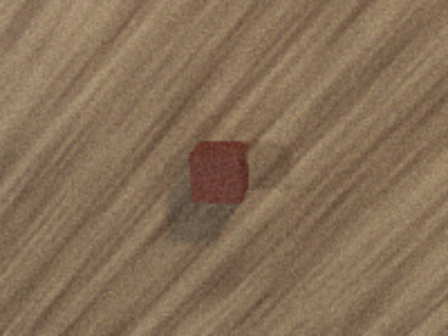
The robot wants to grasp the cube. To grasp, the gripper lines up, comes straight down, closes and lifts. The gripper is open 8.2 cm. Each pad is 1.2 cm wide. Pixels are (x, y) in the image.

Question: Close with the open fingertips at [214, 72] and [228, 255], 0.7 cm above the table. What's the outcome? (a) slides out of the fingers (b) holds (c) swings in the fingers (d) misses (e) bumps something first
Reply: b
